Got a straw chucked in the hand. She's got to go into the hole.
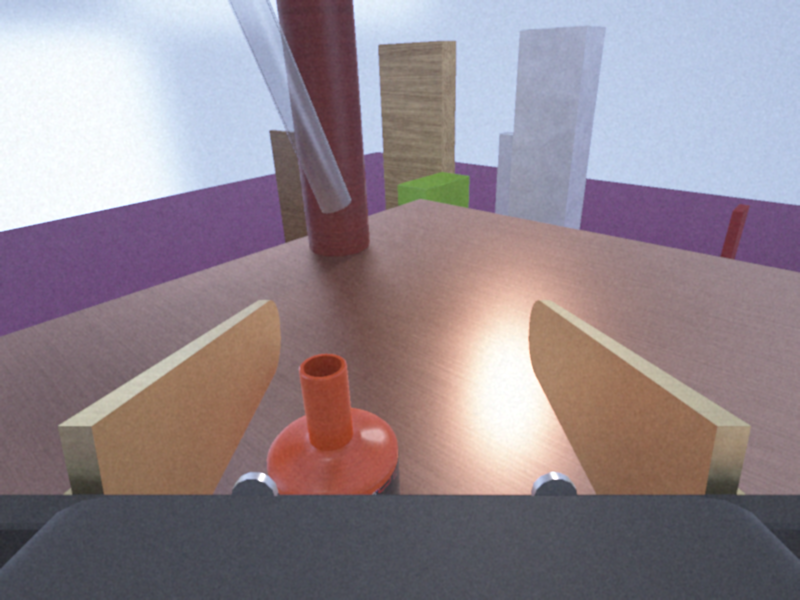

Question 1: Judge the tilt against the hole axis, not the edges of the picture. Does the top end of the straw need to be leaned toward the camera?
No

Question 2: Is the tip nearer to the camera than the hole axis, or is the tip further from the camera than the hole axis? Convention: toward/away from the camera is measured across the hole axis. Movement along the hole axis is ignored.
nearer

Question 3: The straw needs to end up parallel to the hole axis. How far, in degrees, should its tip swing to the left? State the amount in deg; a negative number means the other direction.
+17
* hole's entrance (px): (322, 365)
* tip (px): (336, 205)
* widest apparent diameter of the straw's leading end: 31 px
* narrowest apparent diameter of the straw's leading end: 11 px
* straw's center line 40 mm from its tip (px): (270, 50)
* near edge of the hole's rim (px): (323, 376)
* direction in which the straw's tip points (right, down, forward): [0.30, 0.78, 0.55]
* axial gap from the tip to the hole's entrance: 59.2 mm
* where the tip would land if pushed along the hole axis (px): (353, 383)
